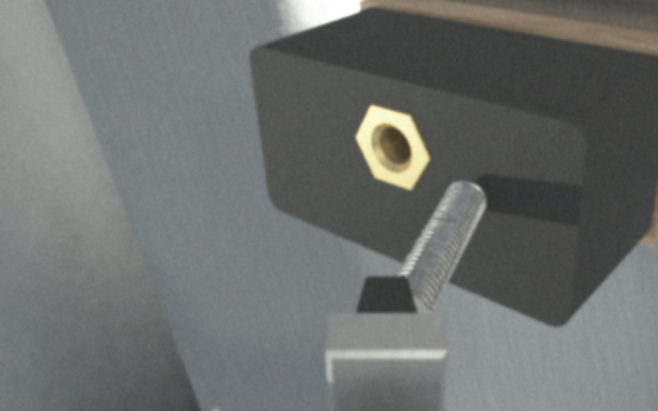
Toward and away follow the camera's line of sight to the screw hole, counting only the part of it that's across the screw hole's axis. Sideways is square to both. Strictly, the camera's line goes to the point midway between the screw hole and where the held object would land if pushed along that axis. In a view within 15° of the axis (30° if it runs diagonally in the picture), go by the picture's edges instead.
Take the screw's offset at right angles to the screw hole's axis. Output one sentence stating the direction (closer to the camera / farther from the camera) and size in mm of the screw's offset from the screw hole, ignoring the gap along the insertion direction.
The screw is 18 mm closer to the camera.

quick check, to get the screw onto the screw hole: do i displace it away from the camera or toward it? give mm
away from the camera, 18 mm

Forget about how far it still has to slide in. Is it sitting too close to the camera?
Yes

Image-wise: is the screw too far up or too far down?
Too far down

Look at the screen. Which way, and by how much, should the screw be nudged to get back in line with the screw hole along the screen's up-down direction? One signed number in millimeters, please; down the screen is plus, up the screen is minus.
-24 mm

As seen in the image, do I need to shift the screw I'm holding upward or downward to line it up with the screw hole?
upward

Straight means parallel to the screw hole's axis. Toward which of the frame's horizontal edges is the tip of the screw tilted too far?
Toward the top edge

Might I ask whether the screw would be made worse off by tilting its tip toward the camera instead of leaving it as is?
No
